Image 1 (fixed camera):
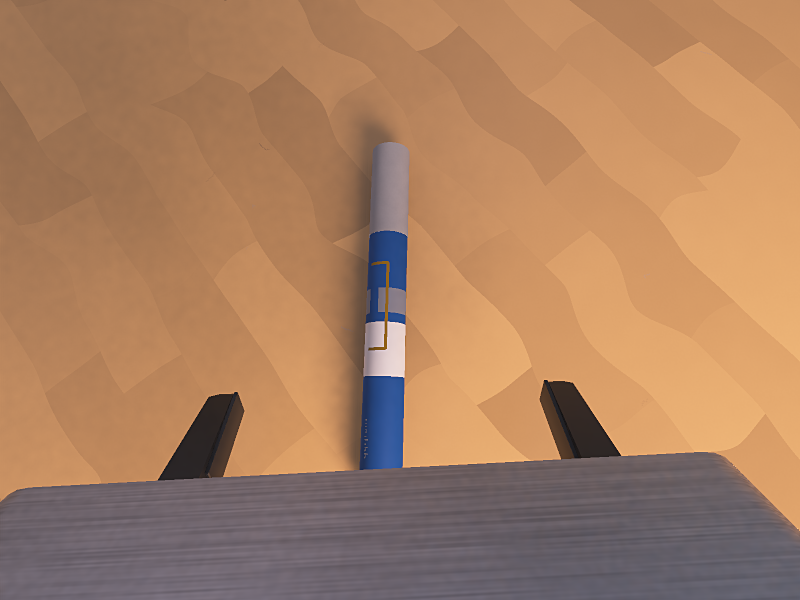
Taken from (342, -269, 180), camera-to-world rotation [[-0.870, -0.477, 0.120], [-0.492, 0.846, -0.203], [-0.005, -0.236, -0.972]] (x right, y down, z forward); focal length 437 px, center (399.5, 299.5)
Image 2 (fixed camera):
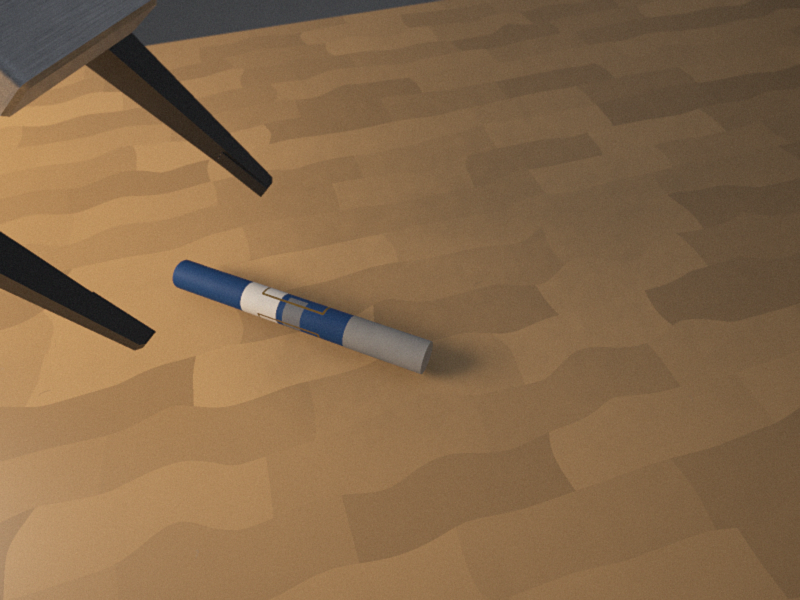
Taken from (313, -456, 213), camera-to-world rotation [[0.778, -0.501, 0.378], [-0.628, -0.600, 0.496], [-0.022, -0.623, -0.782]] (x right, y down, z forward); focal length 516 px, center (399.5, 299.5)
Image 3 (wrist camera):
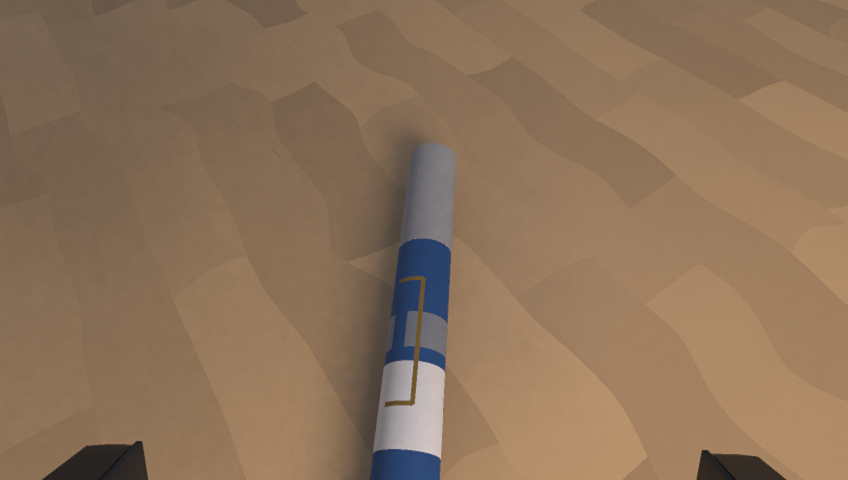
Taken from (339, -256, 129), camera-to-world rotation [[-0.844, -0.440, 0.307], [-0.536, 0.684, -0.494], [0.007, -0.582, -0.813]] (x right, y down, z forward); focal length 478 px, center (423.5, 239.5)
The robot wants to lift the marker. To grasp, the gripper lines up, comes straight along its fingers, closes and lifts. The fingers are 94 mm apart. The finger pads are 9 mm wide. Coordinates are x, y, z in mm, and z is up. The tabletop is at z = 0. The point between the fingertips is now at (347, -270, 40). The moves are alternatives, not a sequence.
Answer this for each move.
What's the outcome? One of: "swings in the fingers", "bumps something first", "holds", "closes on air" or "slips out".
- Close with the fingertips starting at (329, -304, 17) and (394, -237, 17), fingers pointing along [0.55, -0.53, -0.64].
slips out
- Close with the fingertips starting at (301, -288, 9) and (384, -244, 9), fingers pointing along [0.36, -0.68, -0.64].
holds
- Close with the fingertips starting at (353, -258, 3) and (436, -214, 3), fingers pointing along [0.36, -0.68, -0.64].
bumps something first
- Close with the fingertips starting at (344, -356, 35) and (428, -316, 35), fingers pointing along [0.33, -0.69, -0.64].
closes on air
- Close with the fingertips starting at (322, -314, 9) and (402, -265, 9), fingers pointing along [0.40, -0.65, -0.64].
holds
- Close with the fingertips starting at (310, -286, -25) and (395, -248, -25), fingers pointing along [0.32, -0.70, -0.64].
bumps something first
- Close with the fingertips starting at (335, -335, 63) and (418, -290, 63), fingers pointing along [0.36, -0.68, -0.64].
closes on air
